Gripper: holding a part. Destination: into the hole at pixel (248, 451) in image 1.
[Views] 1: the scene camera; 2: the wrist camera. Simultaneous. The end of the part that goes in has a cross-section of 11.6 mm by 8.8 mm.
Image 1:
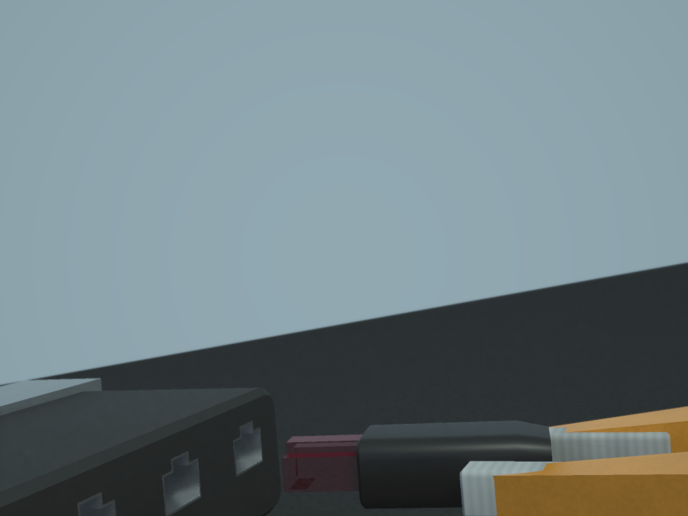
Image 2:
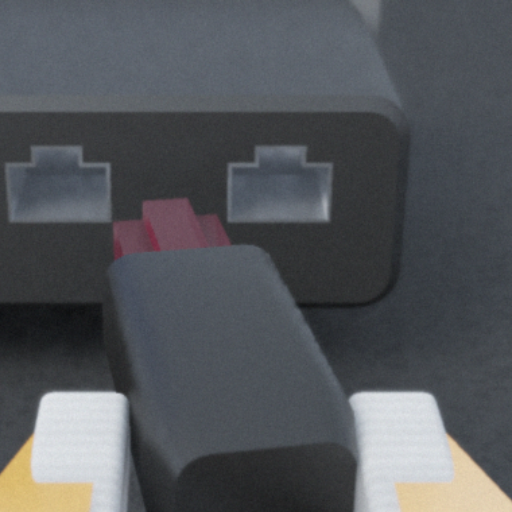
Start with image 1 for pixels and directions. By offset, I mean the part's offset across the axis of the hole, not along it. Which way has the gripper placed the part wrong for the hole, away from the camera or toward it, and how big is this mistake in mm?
Toward the camera, 13.5 mm.

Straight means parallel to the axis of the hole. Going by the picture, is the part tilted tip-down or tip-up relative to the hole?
tip-down

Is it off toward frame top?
No

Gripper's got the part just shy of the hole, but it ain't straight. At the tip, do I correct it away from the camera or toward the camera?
Away
